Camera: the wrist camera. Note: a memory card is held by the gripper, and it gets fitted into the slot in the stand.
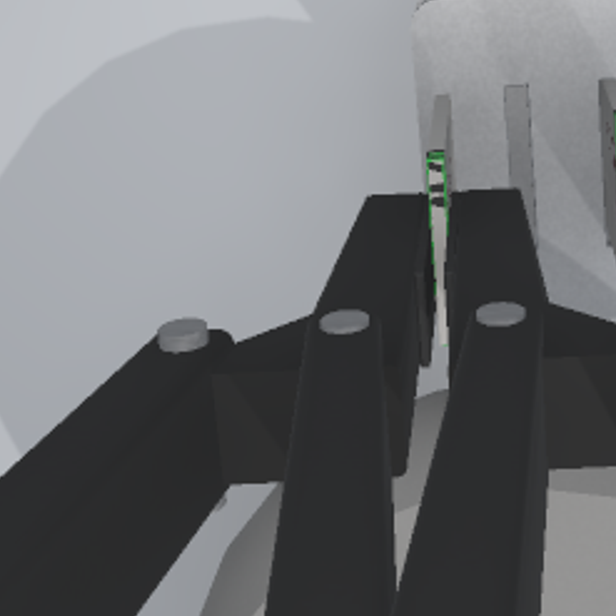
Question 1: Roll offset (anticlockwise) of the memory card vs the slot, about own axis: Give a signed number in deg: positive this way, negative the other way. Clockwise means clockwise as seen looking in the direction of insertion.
-1
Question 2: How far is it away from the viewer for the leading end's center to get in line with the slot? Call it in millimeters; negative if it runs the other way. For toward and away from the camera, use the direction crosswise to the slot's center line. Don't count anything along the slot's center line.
0
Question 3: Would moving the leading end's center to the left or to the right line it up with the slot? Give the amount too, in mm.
right, 11 mm
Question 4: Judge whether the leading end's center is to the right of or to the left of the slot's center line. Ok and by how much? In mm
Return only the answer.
left, 11 mm
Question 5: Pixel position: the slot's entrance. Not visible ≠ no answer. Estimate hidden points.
(521, 170)
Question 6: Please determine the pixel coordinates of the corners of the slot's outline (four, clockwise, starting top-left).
(504, 87), (526, 85), (537, 250), (515, 252)
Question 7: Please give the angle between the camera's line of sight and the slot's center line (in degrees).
16°
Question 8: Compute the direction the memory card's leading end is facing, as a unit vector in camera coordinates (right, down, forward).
[0.00, -0.26, 0.96]
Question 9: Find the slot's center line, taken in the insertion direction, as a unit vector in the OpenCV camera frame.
[0.01, -0.25, 0.97]
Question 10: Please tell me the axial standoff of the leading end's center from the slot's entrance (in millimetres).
2 mm
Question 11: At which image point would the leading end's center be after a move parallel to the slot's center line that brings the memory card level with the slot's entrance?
(448, 170)
